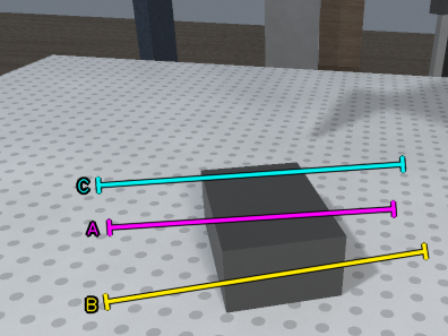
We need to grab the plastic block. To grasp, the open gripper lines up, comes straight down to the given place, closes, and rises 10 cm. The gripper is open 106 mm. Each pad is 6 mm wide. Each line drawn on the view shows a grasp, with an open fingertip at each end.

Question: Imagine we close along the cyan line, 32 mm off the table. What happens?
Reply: The fingers miss it, and close on air.
